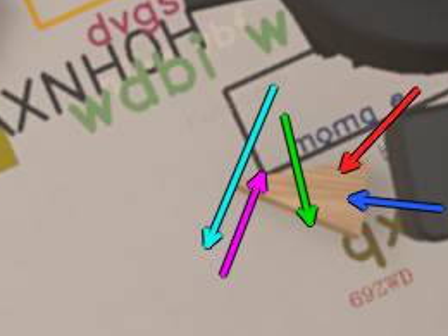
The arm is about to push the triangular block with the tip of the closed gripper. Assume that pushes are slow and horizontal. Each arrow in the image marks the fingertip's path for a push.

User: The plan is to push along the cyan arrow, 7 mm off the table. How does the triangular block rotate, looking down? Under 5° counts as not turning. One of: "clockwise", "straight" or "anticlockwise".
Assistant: anticlockwise

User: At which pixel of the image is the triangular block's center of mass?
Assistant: (318, 194)

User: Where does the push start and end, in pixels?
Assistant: From (274, 87) to (207, 245)
